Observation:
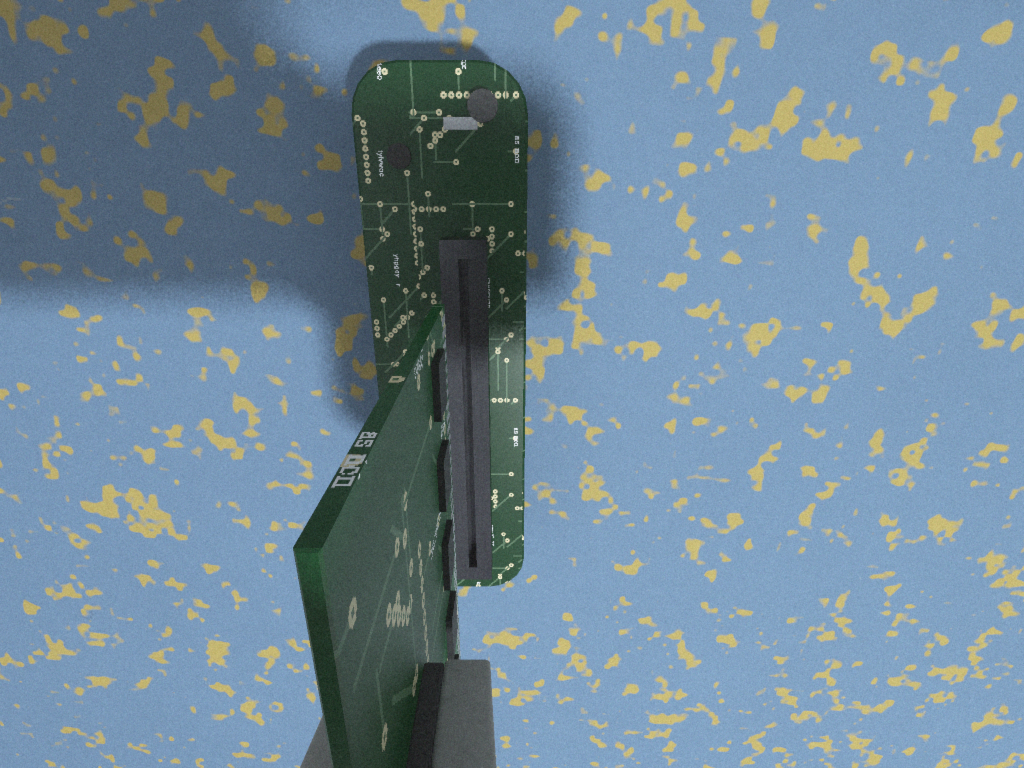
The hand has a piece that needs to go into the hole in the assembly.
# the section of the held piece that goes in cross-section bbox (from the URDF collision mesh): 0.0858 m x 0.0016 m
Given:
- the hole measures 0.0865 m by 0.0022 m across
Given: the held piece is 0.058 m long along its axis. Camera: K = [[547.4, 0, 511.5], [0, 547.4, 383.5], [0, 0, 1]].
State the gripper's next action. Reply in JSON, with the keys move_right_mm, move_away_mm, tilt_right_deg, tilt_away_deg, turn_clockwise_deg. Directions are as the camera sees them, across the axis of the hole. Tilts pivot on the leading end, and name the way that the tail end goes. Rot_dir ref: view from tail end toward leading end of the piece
{"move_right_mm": 0.0, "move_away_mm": 0.2, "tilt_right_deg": 0, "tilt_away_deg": 0, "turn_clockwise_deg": 0}
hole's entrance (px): [468, 430]
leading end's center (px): [450, 537]
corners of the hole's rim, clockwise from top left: [458, 265], [468, 265], [476, 563], [468, 563]
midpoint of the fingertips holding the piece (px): [422, 715]
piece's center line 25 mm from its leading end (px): [431, 651]
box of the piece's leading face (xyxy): [434, 316, 462, 700]
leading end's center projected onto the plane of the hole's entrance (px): [468, 429]
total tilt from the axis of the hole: 0.0°
